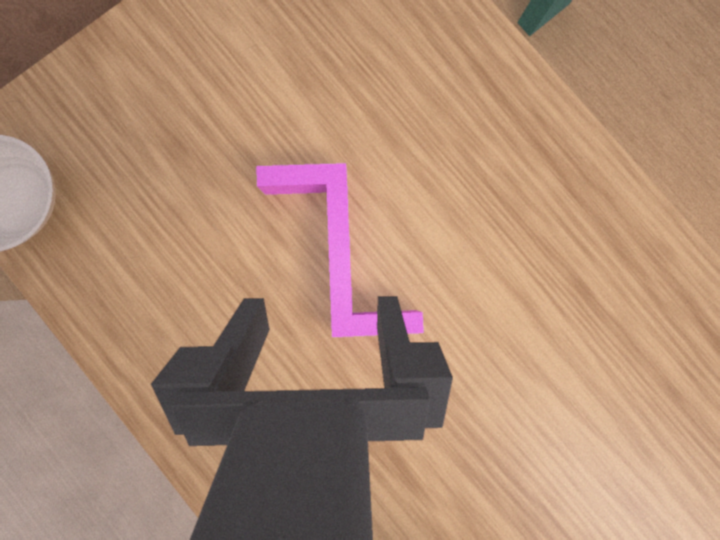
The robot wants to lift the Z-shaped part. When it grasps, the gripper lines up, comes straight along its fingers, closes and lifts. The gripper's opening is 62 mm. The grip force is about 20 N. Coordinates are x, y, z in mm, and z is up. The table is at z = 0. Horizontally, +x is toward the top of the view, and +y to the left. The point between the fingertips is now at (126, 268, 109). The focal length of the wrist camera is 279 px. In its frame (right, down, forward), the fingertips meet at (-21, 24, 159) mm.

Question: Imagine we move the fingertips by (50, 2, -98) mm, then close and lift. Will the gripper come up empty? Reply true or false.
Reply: false
